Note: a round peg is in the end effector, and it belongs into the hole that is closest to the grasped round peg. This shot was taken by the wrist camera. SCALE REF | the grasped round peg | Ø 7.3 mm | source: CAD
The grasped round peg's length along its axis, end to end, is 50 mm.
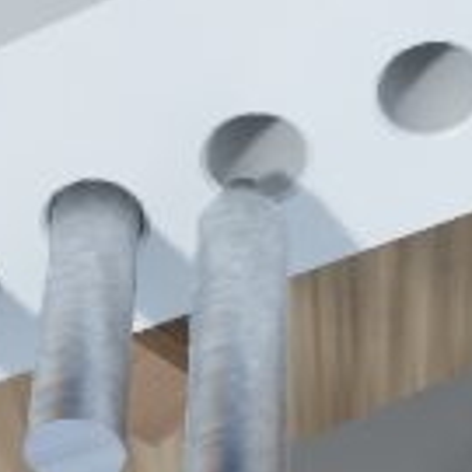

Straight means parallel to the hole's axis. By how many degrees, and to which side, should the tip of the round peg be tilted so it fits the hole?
2° to the left
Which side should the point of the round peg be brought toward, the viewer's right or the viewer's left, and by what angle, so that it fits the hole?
The viewer's left, 2°
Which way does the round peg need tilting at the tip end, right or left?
Left
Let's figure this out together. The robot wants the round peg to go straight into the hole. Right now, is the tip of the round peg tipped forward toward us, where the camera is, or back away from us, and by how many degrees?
Forward toward us, 4 degrees.
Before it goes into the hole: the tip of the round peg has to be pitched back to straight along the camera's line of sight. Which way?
Away from the lens
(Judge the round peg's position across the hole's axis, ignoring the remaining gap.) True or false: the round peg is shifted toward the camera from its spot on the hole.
False
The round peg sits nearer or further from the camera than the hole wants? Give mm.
Further, 1 mm.
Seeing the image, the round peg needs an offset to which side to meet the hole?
The right
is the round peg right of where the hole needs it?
no
